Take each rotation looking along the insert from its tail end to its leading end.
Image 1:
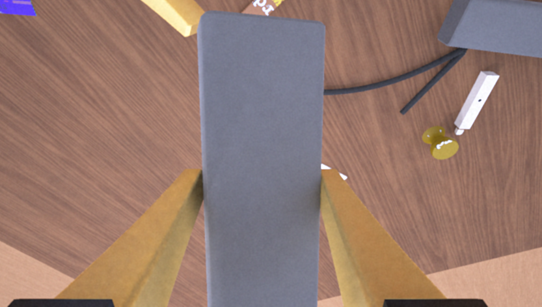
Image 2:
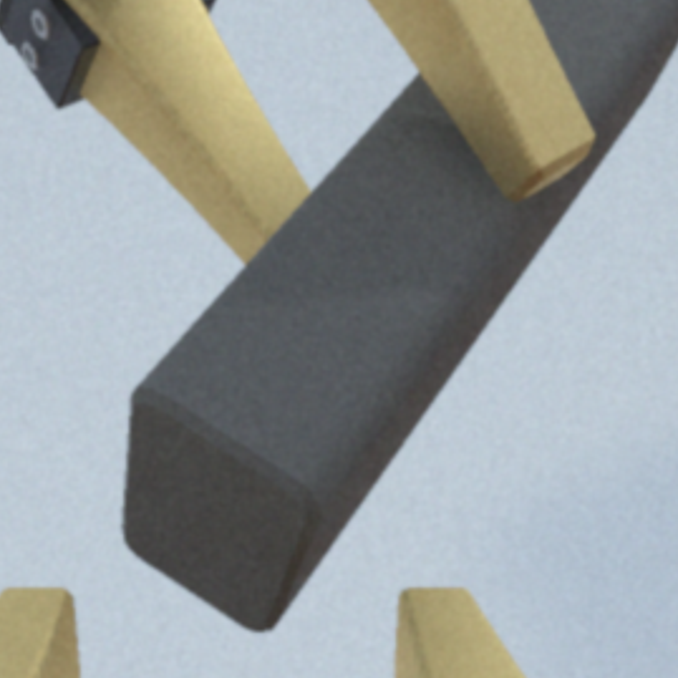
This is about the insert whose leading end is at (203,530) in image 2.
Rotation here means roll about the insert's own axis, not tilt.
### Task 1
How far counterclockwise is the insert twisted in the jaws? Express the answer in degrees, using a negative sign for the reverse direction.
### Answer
-18
